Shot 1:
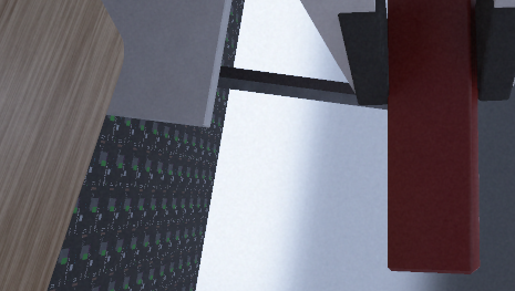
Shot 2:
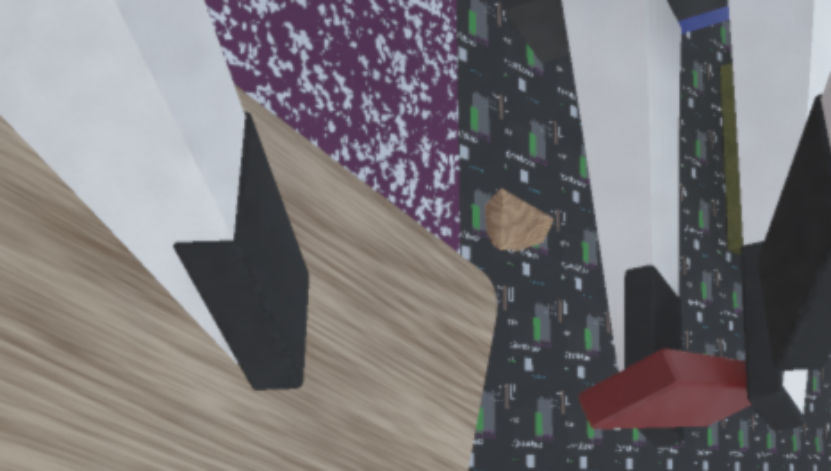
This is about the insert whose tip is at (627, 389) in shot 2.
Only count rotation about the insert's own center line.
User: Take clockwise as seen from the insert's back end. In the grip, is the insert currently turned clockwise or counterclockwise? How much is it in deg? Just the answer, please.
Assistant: Clockwise, 18 deg
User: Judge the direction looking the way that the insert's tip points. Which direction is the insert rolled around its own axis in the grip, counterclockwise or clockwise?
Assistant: Clockwise
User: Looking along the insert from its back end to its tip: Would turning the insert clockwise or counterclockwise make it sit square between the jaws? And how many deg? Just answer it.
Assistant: Counterclockwise, 18 deg
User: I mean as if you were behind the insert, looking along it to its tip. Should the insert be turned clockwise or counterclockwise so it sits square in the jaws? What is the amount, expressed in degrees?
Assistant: Counterclockwise, 18 deg
